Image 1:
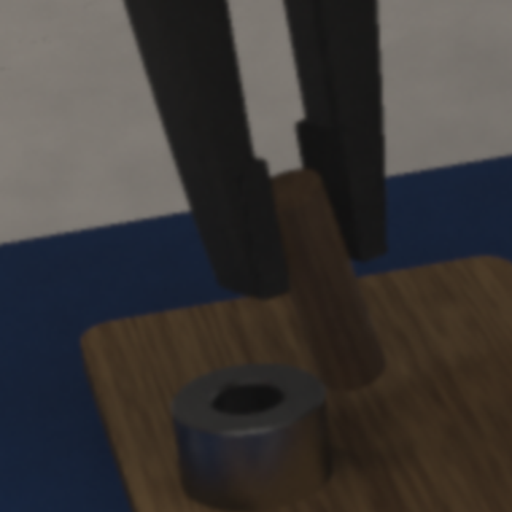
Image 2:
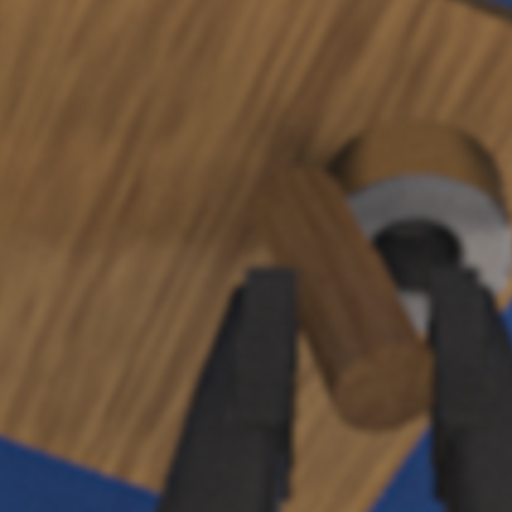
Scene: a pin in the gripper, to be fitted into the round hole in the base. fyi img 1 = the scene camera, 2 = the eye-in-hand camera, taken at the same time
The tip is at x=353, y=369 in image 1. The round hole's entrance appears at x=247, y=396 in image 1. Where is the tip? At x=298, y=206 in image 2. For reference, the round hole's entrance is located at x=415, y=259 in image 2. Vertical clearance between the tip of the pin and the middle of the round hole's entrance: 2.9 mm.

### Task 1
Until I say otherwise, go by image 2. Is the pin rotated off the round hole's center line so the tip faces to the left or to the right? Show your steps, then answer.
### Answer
Tip at x=298, y=206
30 mm back along its center line: x=373, y=361
If it were straight, that would be at x=285, y=378
The difference has a component of 88.2 px to the right
At about 10.73 px/mm, that's 88.2 / 10.73 = 8.2 mm
Its rear end leans asin(8.2 / 30) = 16° that way, so its tip points to the left
Answer: left
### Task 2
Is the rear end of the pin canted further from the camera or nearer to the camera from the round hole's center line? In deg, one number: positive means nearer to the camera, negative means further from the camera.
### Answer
3
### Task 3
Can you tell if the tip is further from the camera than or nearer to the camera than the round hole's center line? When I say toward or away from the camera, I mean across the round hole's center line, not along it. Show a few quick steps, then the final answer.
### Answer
Image 2: tip at x=298, y=206, round hole at x=415, y=259
Image 1: tip at x=353, y=369, round hole at x=247, y=396
Let g be the gap along the axis, d the offset away from image 2's camera, and s the offset to the right in image 2
s ≈ -13.5 mm
In image 2 it looks -6.8 mm out along the axis: 0.59 g + 0.81 d + 0.06 s = -6.8
In image 1 it looks 2.2 mm out along the axis: 0.9 g + 0.38 d - 0.23 s = 2.2
Solving: g = 3.1 mm, d = -9.6 mm
Answer: nearer
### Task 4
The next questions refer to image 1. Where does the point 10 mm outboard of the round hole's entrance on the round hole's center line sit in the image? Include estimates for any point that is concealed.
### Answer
x=240, y=338
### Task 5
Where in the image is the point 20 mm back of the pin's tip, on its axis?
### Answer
x=316, y=268
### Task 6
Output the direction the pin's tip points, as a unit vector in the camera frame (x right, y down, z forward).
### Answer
[0.33, 0.76, 0.56]
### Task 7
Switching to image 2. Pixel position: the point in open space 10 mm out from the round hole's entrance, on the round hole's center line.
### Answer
x=418, y=310
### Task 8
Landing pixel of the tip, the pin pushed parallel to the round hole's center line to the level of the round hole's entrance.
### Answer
x=299, y=192
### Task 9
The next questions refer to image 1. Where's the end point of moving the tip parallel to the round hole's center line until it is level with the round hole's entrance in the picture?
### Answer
x=355, y=386
